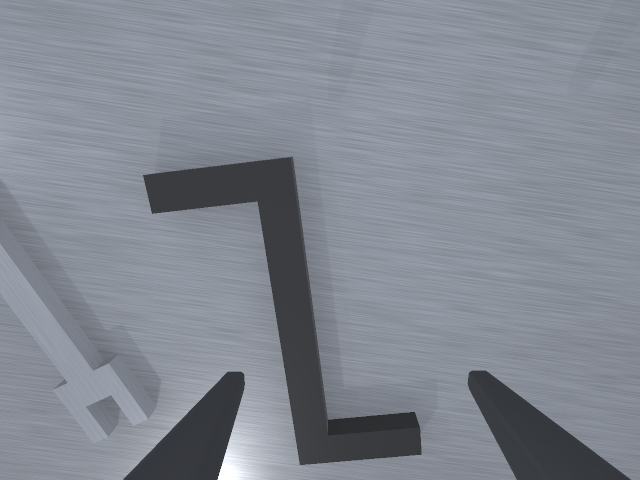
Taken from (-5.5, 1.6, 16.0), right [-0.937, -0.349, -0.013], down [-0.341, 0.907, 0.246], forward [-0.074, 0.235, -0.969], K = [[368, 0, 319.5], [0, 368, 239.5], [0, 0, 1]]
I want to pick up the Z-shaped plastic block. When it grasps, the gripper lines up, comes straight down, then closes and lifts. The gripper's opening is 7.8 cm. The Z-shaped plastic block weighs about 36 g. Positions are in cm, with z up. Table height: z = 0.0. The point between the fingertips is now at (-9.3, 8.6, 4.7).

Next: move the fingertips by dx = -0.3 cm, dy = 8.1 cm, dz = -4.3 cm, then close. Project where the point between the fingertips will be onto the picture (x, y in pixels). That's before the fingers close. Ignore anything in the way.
(295, 458)

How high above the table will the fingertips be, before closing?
0.4 cm

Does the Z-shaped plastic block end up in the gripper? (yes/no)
no

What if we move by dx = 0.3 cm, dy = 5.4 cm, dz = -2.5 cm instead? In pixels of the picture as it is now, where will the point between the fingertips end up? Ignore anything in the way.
(300, 440)

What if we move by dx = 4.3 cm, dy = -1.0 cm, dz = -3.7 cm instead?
(264, 275)

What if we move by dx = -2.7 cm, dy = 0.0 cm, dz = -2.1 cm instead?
(412, 368)
